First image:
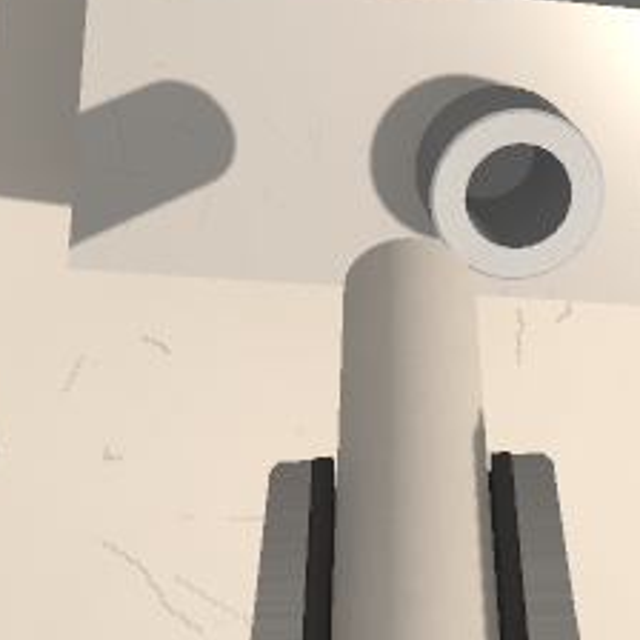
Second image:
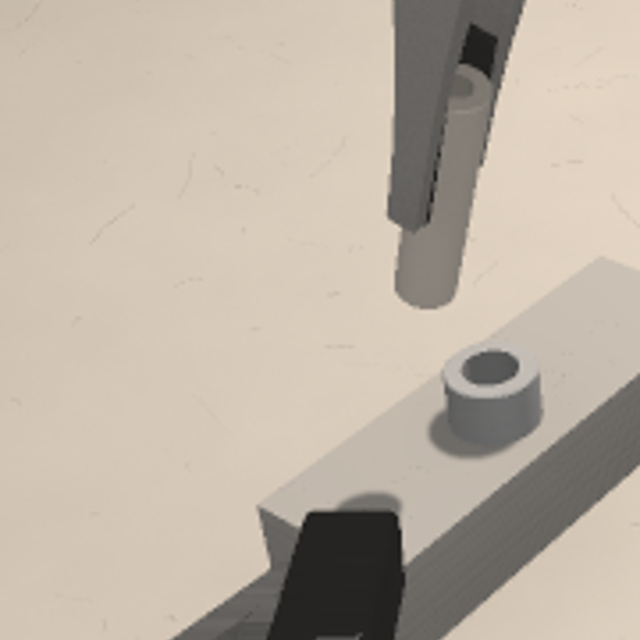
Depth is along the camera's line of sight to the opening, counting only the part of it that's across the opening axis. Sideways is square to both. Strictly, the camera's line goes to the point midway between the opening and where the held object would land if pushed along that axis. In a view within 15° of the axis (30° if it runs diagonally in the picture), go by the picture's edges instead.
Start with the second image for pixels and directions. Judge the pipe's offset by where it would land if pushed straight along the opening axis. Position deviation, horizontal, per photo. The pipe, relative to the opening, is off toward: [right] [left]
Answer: Left
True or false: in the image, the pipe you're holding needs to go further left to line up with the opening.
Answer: False
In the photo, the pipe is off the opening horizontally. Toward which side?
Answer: The left side
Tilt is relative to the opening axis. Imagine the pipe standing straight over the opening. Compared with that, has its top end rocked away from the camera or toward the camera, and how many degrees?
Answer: Toward the camera, 18 degrees.
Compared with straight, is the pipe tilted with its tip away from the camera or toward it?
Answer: It's tilted with its tip away from the camera.
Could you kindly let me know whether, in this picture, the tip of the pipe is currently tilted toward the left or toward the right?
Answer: The tip is tilted toward the left.
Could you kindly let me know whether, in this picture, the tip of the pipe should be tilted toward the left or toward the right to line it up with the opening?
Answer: The tip should be tilted toward the right.
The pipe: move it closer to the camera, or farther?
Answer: Farther
